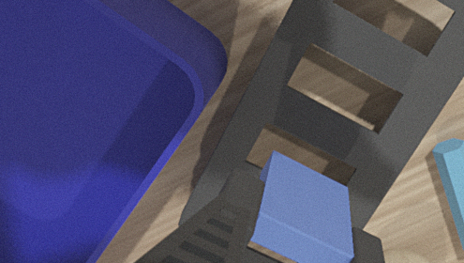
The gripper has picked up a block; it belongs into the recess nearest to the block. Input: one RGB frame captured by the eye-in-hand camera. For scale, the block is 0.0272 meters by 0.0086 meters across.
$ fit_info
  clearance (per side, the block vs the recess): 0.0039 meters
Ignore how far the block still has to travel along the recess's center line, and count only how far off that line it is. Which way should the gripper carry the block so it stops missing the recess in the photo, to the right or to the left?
It should carry it to the left.

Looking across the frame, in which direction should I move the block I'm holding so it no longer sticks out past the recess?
To the left.
